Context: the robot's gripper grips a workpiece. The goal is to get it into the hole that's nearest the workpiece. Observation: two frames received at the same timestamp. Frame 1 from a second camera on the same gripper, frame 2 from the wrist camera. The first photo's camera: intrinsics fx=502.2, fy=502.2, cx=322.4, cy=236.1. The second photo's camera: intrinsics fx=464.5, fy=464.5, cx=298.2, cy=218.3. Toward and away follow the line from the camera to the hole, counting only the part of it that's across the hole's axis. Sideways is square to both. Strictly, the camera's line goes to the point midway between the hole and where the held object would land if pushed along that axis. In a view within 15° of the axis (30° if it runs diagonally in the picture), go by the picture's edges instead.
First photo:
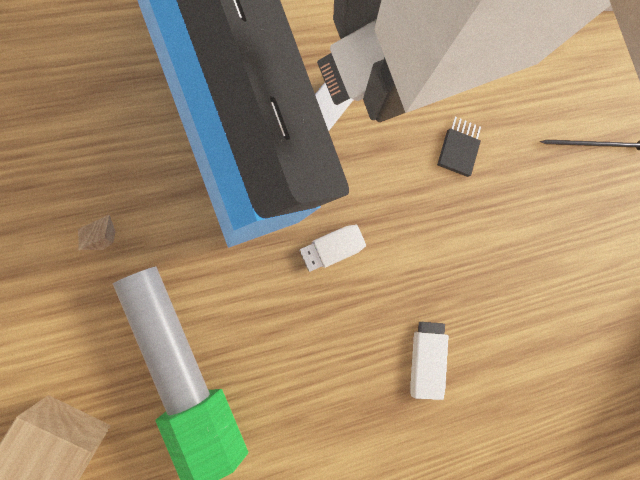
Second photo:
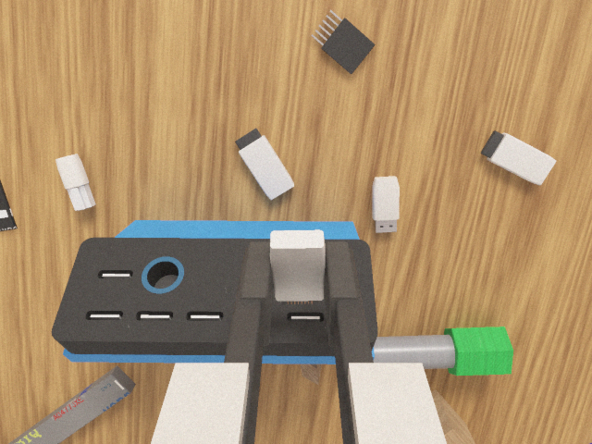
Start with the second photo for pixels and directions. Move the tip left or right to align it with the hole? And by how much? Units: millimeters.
Right, 2.6 mm
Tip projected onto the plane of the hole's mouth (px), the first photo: (274, 110)
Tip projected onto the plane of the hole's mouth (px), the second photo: (299, 322)
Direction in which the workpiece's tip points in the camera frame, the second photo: [0.03, 0.61, 0.79]
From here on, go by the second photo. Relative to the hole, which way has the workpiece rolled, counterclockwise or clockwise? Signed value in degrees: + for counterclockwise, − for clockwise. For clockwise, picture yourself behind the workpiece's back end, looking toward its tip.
0
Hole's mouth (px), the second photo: (305, 316)
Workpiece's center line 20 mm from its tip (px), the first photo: (378, 55)
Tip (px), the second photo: (300, 300)
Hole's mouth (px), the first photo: (279, 118)
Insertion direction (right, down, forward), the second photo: [0.00, 0.59, 0.81]
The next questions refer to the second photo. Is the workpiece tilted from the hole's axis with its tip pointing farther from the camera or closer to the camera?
Closer
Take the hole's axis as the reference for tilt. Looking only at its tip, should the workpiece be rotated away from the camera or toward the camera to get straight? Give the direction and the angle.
Away from the camera, 2°
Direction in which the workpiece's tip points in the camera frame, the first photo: [-0.85, 0.35, 0.39]
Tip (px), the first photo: (326, 83)
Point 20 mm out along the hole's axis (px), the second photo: (306, 297)
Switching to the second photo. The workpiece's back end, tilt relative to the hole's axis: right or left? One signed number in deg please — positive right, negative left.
-2
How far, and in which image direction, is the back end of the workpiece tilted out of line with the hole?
2° to the left
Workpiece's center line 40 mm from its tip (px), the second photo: (297, 246)
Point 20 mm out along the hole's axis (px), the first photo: (326, 94)
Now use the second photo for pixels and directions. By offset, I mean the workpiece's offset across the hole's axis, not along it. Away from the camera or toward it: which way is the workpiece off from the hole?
toward
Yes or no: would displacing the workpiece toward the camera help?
No
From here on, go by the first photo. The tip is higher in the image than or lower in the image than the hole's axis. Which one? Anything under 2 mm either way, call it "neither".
Higher
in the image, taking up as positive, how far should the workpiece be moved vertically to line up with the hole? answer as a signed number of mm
-3.2 mm
